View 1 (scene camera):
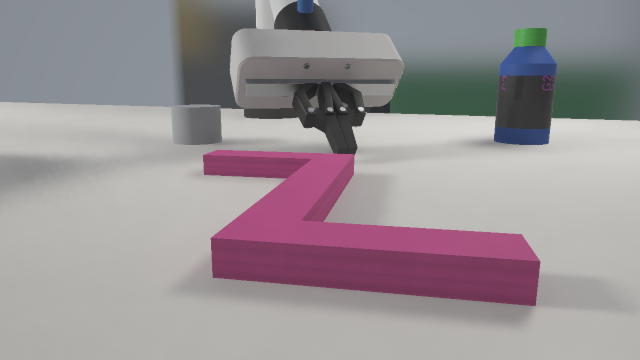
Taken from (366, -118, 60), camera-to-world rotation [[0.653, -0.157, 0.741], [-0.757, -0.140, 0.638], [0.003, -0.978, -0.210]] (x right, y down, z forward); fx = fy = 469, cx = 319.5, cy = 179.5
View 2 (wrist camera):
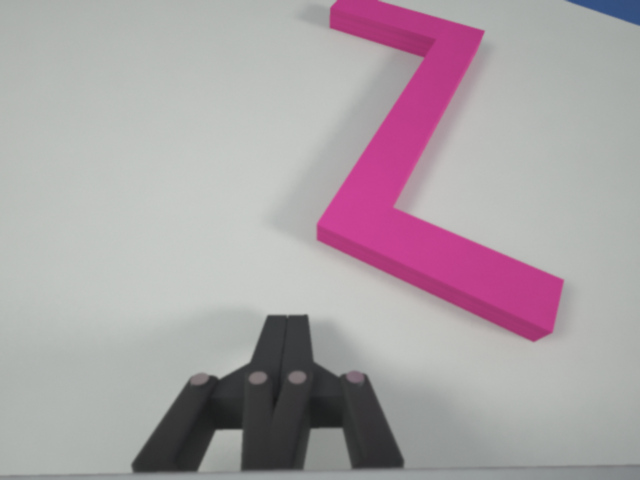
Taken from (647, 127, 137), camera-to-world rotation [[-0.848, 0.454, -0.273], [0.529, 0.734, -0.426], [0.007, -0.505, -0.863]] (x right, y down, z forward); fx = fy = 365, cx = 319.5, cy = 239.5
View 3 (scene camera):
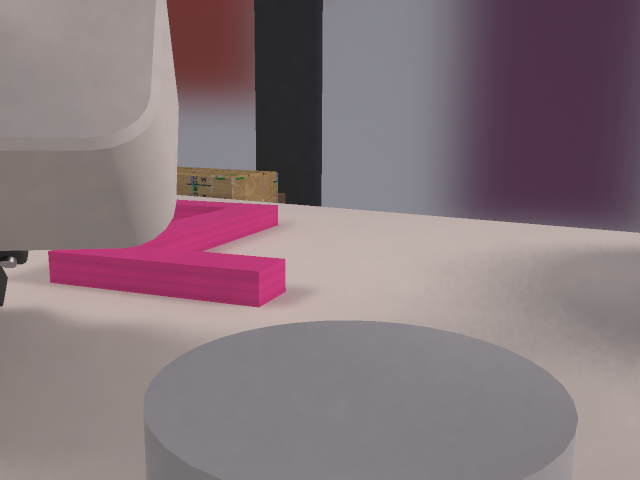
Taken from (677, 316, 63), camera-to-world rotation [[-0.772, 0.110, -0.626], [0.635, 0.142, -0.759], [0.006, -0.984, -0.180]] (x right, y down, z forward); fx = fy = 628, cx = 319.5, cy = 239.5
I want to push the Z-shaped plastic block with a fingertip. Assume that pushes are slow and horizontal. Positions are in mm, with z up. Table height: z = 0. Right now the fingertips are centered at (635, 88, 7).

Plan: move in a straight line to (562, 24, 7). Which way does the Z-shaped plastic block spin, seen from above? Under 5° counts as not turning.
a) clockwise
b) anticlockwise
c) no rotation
a

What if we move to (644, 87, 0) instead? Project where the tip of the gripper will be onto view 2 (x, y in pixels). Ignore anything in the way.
(267, 343)

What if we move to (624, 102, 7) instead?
(334, 343)

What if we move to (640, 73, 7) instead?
(256, 300)
